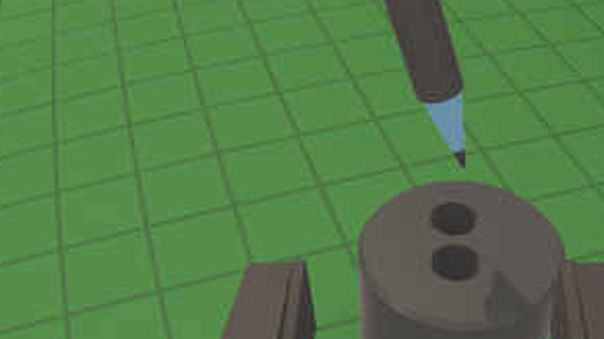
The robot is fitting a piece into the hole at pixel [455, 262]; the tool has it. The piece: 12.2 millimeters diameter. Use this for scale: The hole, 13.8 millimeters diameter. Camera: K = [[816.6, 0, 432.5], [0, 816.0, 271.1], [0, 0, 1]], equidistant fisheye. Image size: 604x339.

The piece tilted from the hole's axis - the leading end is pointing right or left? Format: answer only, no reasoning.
right

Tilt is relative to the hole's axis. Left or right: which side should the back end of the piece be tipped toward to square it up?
Right

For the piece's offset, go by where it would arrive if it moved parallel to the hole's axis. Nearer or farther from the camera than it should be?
farther

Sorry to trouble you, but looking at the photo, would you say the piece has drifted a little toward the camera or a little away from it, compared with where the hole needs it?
away
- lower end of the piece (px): x=463, y=165
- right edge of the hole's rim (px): x=481, y=264
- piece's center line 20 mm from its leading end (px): x=444, y=103
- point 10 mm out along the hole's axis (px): x=458, y=235
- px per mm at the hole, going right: 3.7
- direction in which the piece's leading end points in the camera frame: [0.25, 0.67, 0.70]
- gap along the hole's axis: 24.4 mm
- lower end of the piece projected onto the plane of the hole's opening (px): x=457, y=233
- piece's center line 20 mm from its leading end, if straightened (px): x=468, y=102
